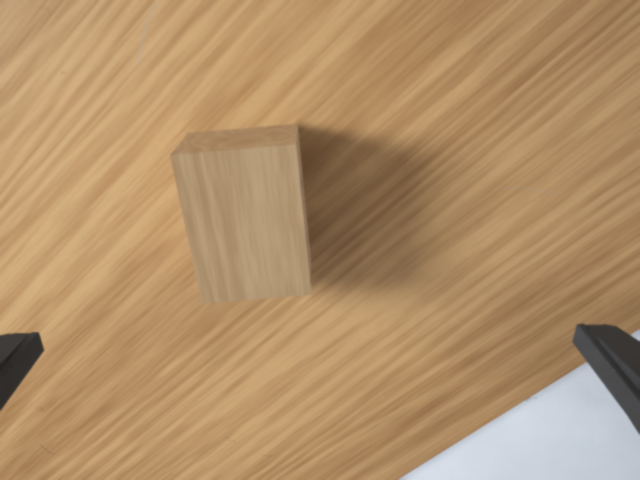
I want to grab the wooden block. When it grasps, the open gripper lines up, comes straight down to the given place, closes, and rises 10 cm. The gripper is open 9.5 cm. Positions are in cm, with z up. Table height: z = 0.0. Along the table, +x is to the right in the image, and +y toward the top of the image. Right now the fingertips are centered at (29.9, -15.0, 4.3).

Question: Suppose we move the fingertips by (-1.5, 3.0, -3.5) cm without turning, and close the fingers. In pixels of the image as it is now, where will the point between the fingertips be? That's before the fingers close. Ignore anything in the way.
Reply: (237, 120)

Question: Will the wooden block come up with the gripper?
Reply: No

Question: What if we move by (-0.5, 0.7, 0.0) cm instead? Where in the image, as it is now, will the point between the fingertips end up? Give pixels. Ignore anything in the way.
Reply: (280, 303)

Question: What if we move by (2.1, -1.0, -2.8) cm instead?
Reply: (398, 296)
